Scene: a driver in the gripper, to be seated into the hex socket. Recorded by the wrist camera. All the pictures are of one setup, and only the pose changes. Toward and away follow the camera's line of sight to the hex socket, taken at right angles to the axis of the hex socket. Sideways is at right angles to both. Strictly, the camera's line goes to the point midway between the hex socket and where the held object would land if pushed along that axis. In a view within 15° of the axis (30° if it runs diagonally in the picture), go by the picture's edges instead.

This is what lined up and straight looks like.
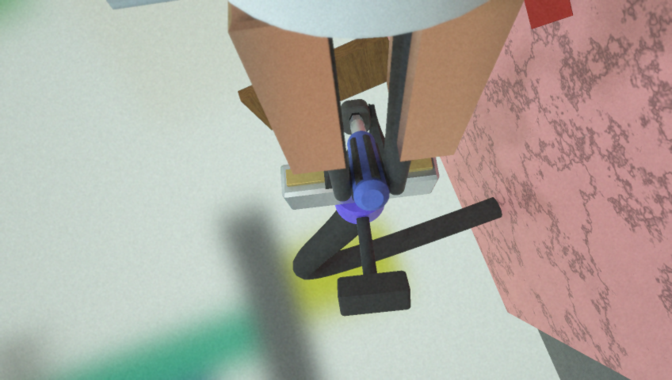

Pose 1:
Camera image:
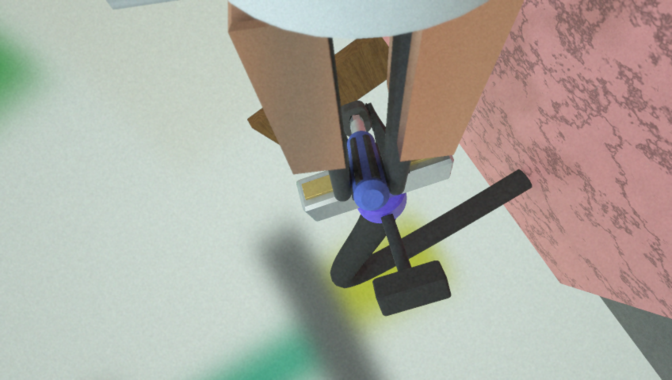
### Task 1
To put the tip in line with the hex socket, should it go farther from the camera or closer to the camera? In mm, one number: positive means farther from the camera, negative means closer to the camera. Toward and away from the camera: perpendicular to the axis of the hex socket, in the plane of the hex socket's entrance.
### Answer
+1.7
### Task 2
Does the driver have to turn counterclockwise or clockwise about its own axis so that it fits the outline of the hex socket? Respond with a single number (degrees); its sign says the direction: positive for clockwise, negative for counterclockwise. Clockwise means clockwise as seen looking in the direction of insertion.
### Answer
-12
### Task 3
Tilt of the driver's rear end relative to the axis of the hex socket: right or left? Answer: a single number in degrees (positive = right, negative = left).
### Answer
-3
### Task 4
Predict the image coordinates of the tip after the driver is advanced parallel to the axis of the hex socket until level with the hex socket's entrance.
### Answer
(355, 117)
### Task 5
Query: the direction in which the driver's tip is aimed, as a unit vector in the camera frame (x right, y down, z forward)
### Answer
[-0.02, -0.52, 0.85]

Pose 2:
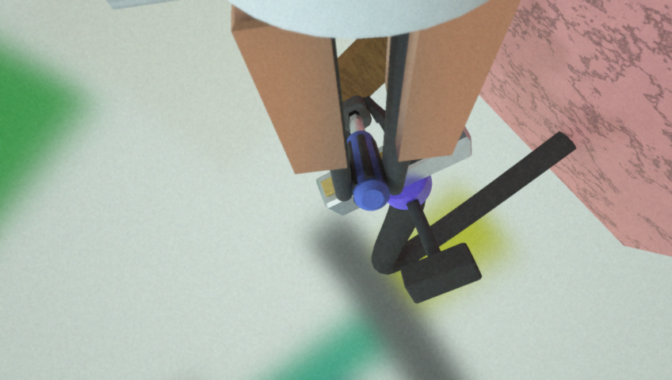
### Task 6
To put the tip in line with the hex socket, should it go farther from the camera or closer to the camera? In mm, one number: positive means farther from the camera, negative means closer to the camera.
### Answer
0.0
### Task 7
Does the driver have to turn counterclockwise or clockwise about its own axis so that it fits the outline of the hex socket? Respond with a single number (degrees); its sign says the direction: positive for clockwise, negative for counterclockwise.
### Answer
0
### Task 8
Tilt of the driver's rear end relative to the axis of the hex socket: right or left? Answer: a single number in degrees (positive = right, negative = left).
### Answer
0
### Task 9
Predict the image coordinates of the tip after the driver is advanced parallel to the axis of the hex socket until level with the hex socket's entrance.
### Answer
(354, 116)
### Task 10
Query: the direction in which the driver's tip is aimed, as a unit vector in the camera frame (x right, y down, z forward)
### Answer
[-0.03, -0.52, 0.85]

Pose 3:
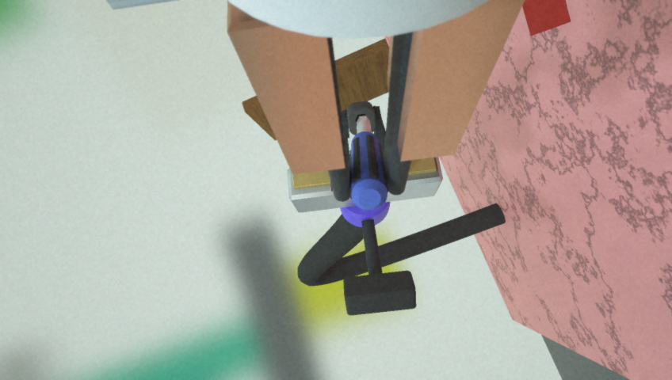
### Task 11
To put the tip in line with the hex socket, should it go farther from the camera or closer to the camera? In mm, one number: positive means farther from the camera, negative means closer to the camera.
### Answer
+2.6
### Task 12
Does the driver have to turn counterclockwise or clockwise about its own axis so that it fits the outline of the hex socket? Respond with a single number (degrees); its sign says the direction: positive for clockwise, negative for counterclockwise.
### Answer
0
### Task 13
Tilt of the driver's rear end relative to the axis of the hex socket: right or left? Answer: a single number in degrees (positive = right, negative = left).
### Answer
-3
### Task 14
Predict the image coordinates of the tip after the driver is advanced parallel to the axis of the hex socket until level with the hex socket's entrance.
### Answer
(361, 116)
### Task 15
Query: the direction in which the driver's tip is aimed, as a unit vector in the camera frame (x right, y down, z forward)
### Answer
[0.04, -0.51, 0.86]

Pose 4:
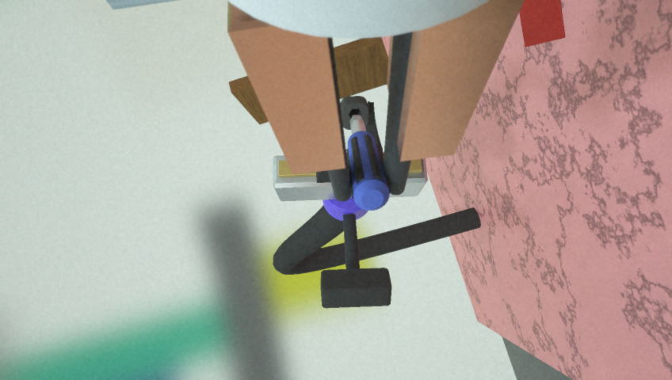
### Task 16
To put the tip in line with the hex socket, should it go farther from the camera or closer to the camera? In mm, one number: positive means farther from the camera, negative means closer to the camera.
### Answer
-0.1
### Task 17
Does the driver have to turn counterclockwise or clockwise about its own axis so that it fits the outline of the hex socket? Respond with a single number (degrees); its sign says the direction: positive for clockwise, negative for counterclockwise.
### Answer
0
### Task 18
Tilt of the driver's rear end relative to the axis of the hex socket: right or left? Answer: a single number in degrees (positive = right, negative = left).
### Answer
0
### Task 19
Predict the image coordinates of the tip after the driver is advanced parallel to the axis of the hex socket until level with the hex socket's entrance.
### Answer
(355, 114)
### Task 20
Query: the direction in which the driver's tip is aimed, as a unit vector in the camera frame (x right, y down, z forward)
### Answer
[-0.02, -0.52, 0.85]

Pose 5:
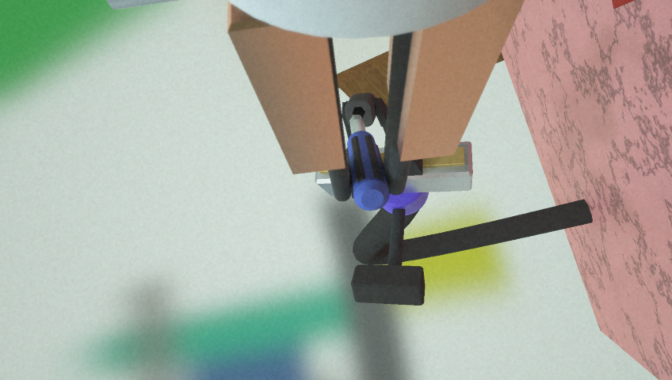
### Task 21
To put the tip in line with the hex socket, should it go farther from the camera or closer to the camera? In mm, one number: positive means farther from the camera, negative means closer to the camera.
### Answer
-1.0
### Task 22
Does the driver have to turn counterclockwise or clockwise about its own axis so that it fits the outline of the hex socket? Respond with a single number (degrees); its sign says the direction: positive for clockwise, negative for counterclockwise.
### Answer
-12
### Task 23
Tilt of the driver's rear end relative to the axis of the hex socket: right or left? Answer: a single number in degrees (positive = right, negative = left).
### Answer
+13
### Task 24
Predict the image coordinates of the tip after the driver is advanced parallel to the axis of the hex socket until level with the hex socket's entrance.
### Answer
(359, 114)
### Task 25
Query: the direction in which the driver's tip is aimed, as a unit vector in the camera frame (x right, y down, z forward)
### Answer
[-0.02, -0.52, 0.85]

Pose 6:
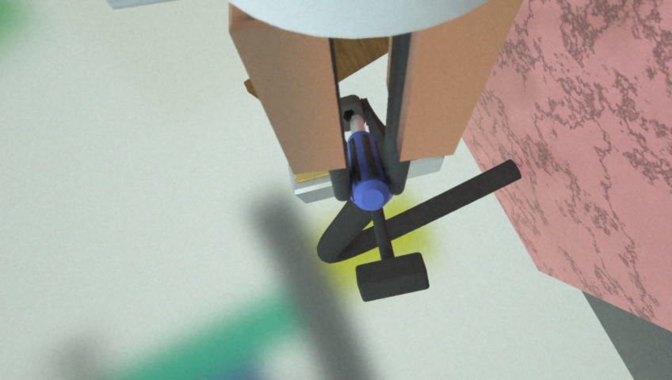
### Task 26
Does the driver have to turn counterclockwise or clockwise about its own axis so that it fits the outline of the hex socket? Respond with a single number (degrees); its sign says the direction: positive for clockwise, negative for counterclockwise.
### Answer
-1
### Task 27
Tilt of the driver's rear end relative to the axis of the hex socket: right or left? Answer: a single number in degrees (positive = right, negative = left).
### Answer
0
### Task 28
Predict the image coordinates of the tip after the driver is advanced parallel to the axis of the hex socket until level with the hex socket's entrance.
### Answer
(355, 115)
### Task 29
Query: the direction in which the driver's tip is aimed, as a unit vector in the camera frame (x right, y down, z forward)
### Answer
[-0.02, -0.52, 0.85]

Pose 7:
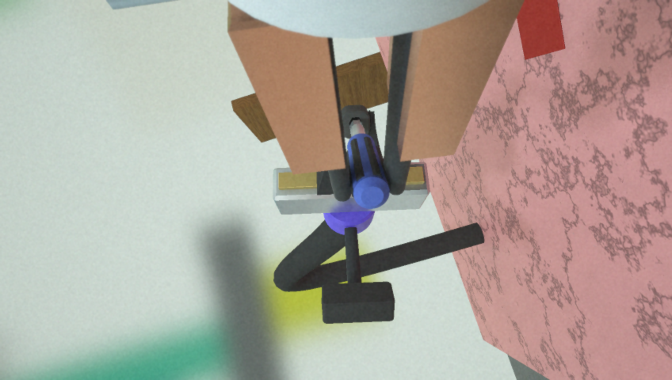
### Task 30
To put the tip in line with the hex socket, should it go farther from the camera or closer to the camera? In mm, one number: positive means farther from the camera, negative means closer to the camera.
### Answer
-0.1
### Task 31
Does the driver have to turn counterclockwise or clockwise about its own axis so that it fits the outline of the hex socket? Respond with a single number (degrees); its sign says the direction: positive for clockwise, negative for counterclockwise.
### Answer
0
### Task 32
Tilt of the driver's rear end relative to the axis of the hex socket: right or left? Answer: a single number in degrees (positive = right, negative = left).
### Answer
0
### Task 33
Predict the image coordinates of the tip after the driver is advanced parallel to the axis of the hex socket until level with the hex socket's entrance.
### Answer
(355, 123)
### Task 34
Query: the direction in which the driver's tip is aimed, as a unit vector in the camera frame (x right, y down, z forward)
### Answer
[-0.02, -0.48, 0.88]
